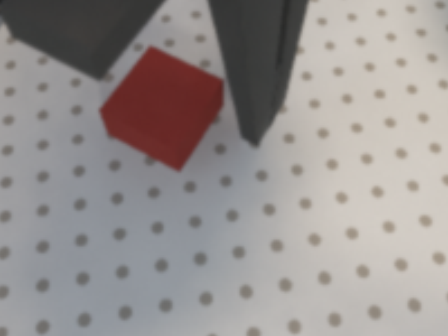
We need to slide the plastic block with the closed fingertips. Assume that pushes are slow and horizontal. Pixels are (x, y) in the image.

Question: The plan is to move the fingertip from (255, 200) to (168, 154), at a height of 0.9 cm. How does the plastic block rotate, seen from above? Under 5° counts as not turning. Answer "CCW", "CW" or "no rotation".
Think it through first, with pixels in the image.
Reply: In the image, it goes mostly left.
The center of mass is at (164, 107).
The push's line passes below the center of mass.
Pushing left, below the center of mass, turns it clockwise.
Answer: CW
